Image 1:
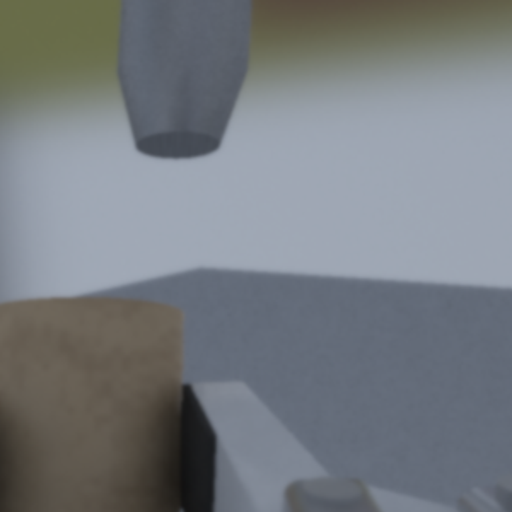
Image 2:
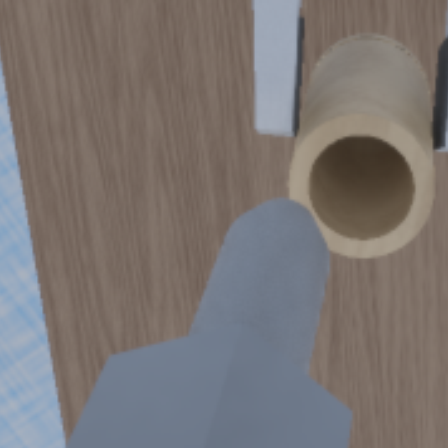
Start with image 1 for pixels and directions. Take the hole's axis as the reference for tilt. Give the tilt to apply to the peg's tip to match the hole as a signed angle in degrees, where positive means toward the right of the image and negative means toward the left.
+2°
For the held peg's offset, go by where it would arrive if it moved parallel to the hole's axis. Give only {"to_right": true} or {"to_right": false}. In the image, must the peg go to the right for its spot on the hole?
{"to_right": false}
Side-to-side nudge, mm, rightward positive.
-11.5 mm
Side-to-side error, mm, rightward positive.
11.5 mm
